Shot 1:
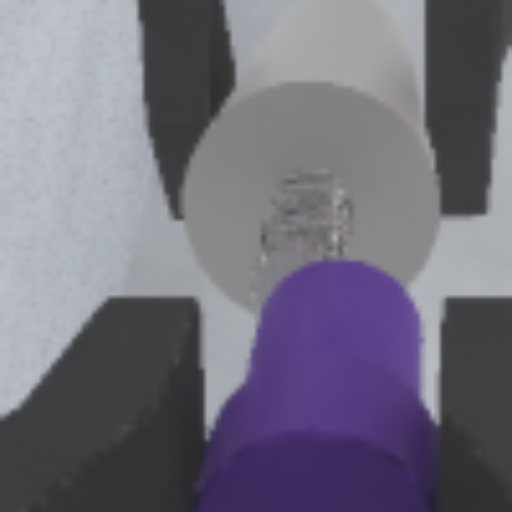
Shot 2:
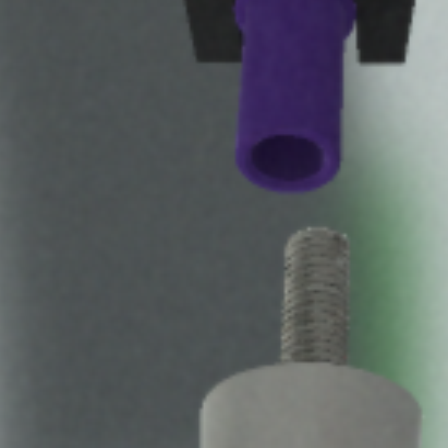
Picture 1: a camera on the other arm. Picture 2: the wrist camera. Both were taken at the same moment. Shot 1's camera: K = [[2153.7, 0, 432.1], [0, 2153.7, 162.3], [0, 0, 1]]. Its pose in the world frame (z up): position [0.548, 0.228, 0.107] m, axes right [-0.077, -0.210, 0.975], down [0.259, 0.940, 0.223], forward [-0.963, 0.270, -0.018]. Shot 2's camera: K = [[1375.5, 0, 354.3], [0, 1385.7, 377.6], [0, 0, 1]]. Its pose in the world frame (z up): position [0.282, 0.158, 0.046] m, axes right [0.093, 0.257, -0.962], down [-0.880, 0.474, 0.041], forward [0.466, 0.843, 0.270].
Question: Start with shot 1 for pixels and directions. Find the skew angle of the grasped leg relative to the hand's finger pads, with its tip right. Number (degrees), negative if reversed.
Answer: 0.0
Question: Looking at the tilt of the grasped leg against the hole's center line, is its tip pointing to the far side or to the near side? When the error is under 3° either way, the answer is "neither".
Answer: neither
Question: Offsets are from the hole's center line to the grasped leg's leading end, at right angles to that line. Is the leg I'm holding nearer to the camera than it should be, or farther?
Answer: It's farther than it should be.
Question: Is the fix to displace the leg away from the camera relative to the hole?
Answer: No
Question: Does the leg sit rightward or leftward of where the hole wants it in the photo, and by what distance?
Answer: Leftward, 4.2 mm
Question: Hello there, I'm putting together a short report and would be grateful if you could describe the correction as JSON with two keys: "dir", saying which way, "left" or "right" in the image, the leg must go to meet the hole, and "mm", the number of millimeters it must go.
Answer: {"dir": "right", "mm": 4.2}
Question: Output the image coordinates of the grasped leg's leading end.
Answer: (296, 287)
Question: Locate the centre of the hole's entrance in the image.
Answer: (340, 336)
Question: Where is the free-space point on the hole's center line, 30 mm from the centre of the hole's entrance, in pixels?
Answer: (353, 223)
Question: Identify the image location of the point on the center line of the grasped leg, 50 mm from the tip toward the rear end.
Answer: (324, 134)
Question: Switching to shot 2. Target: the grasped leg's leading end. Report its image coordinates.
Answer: (318, 244)
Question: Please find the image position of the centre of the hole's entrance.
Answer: (287, 162)
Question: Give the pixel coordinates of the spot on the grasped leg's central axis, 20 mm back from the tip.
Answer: (313, 390)
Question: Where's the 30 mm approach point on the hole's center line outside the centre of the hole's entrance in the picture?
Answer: (276, 372)
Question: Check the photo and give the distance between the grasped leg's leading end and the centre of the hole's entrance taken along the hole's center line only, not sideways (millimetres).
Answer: 12.3 mm
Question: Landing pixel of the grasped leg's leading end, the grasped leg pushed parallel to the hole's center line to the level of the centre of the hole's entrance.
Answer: (321, 163)
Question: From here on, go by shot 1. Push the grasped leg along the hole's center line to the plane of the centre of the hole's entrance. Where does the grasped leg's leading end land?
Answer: (286, 338)
